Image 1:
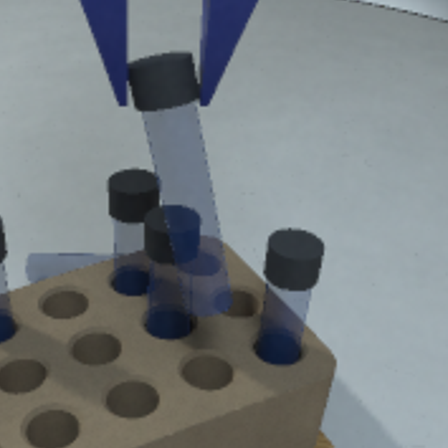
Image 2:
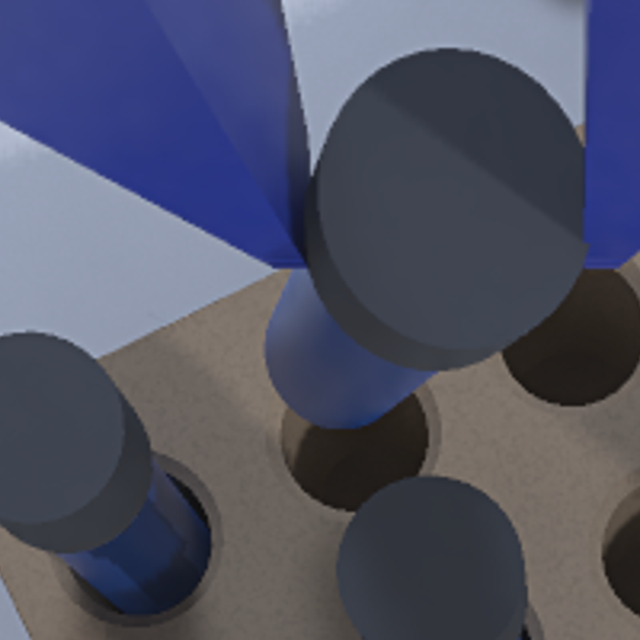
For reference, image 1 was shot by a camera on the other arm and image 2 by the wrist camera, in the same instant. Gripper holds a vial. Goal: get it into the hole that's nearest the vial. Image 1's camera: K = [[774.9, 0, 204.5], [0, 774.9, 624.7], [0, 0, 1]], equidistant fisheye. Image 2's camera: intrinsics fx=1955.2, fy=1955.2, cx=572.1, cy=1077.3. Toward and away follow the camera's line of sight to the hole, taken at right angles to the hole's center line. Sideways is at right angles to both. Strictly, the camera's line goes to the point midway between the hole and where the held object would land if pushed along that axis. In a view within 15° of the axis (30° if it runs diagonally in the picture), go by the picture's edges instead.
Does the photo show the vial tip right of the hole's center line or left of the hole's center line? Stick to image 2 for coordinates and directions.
right
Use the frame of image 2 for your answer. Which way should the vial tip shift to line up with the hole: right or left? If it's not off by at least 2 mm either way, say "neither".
neither
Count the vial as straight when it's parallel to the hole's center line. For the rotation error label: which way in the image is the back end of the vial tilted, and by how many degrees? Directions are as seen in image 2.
Right, 7°
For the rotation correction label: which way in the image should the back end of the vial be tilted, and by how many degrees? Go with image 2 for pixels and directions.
Left, 7°
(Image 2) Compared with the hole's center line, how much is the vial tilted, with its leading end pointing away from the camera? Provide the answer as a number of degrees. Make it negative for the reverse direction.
15
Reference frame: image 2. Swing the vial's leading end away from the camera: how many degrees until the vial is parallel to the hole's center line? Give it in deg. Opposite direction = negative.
-15
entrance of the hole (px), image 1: [208, 369]
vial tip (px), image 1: [209, 306]
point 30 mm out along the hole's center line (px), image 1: [213, 308]
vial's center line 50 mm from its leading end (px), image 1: [182, 175]
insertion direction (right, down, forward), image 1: [-0.06, 0.46, 0.88]
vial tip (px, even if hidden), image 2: [336, 354]
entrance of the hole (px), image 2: [353, 432]
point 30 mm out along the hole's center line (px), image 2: [323, 357]
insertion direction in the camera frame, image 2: [0.00, -0.04, 1.00]
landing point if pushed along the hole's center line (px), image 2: [365, 432]
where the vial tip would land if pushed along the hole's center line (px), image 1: [204, 369]
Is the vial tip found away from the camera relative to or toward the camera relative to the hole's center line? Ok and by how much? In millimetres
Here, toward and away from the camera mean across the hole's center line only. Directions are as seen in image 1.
0 mm
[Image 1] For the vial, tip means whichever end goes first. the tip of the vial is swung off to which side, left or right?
right
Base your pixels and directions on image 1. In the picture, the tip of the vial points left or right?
right
